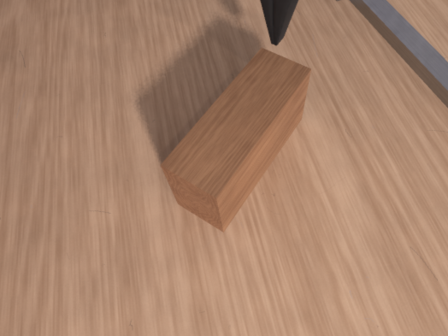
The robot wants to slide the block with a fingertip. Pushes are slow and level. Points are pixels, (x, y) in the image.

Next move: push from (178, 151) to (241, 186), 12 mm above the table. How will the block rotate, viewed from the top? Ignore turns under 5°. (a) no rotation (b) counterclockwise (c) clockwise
b
